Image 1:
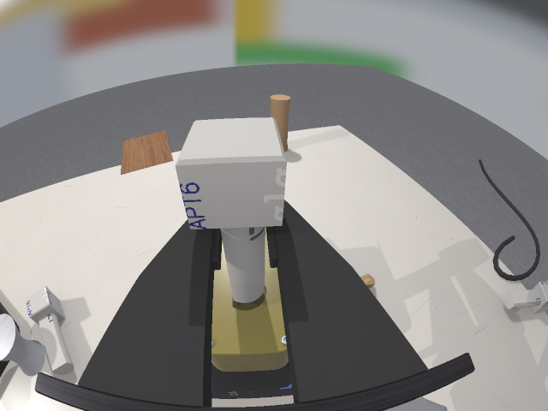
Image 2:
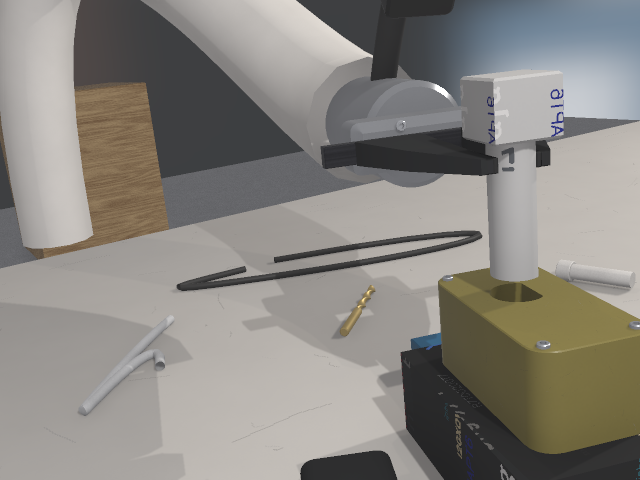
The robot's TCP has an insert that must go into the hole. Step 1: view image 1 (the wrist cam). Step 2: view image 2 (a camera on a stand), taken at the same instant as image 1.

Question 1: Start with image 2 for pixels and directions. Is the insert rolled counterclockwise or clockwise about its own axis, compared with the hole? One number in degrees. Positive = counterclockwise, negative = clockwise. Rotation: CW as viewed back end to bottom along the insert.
0
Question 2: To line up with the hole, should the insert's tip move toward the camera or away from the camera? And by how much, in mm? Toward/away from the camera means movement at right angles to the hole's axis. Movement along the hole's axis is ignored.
0.8 mm toward
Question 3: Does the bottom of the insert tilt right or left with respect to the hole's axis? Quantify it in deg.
0°
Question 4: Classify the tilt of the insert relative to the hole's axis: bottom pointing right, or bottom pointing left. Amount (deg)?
0°
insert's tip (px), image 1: x=244, y=285
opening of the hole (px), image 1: x=245, y=291
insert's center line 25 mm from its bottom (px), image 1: x=241, y=253
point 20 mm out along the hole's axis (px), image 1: x=243, y=269
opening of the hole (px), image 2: x=517, y=292
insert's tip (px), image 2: x=515, y=273
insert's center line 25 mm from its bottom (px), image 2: x=513, y=211
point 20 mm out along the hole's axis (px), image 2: x=515, y=243
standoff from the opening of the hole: 7.7 mm
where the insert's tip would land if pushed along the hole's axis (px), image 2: x=515, y=291
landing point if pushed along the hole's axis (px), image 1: x=245, y=293
